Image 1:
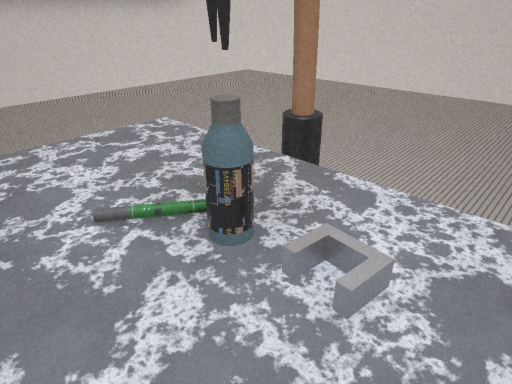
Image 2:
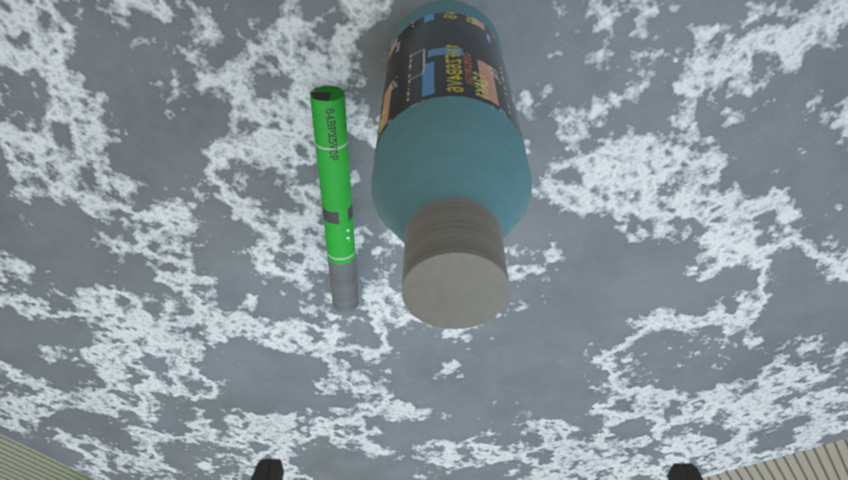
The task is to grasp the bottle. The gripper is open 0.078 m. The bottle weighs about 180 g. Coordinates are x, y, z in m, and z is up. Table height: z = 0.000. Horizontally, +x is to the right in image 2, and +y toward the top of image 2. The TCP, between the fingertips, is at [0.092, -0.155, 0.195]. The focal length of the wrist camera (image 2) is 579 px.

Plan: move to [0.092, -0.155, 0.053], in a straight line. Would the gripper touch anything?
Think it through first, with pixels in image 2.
Path of the gripper's tip: [475, 465] to [454, 122]
Height above the table: 0.195 m to 0.053 m
After 0.126 m, the body of the gripper hits the bottle at [403, 280].
Answer: Yes
